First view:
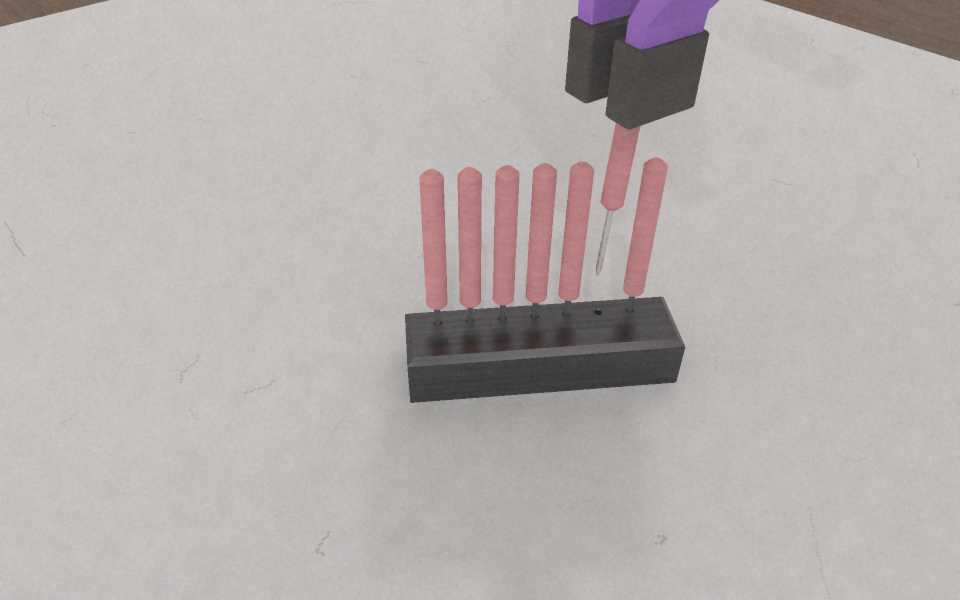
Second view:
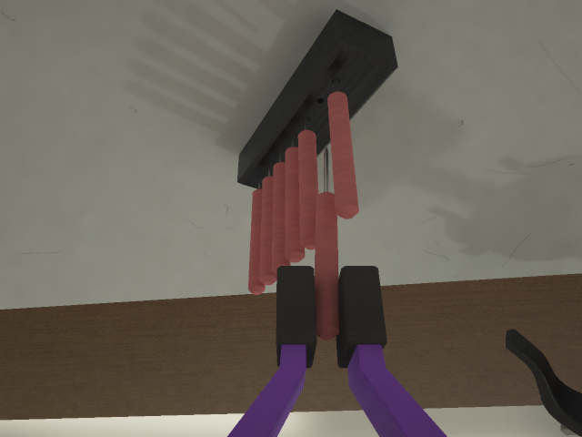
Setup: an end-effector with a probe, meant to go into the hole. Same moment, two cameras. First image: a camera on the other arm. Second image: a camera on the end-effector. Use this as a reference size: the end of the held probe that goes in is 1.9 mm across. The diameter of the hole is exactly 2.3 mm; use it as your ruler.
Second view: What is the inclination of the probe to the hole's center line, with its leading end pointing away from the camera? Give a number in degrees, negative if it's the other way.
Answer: 8
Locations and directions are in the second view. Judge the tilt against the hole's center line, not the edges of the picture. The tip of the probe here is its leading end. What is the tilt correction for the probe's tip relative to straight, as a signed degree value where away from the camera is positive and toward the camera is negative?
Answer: -8°
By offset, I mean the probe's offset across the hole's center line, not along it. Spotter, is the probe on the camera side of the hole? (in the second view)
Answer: No
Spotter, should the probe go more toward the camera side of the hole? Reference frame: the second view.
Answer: Yes
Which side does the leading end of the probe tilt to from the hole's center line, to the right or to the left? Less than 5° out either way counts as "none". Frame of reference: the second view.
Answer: none
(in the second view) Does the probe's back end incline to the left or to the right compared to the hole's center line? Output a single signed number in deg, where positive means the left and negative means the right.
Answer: 3
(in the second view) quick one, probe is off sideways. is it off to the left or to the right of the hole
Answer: to the right
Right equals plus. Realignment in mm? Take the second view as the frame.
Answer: -1.2 mm
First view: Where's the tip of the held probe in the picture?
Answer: (597, 276)
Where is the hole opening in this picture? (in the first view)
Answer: (598, 311)
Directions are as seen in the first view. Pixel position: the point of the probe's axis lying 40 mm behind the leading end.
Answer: (622, 150)
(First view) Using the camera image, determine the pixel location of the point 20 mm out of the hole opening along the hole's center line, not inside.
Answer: (605, 262)
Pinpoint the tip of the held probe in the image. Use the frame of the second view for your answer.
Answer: (326, 147)
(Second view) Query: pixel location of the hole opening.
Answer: (320, 101)
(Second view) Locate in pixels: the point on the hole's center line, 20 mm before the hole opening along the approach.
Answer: (322, 143)
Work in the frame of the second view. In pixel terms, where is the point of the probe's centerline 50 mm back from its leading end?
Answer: (326, 269)
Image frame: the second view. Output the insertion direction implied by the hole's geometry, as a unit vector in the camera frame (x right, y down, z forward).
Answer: [0.00, -0.84, 0.54]
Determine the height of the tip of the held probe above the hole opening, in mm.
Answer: 17.8 mm
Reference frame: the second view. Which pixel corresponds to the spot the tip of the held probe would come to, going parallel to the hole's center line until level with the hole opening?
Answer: (324, 110)
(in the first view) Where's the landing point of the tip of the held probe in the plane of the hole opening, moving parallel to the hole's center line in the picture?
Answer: (590, 320)
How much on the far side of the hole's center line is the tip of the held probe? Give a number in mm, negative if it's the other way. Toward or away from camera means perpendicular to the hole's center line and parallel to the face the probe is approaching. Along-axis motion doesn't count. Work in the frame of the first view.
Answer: -4.3
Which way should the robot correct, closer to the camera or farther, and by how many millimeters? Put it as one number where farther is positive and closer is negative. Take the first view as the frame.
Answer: +4.3 mm
